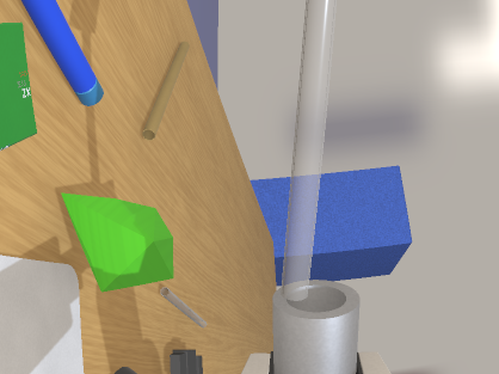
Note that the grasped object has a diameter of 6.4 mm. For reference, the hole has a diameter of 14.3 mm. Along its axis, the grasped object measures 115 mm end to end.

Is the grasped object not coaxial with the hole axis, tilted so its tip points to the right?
no
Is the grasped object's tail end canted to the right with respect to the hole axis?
yes
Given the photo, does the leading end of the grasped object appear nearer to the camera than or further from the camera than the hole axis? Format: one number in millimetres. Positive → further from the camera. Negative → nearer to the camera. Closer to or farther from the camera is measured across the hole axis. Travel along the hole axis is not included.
1
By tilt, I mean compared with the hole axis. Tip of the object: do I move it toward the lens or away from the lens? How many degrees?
Toward the lens, 5°
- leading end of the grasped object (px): (294, 293)
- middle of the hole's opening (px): (316, 298)
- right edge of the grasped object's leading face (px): (307, 294)
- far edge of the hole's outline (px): (315, 285)
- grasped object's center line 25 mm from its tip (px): (303, 198)
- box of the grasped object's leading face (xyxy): [281, 287, 307, 300]
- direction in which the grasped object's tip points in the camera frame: [-0.08, 0.99, 0.13]
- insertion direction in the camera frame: [0.00, 1.00, 0.05]
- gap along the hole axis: 1 mm
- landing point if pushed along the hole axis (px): (294, 296)
